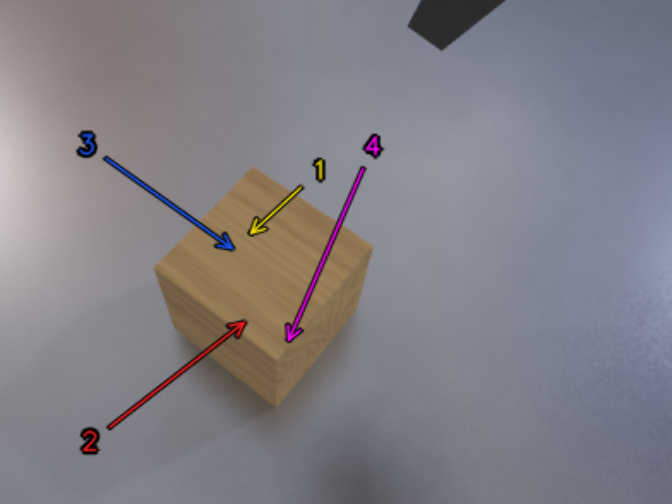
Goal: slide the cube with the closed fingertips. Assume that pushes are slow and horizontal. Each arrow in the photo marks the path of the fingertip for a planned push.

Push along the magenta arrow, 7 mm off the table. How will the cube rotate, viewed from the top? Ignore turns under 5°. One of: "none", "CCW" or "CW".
CW
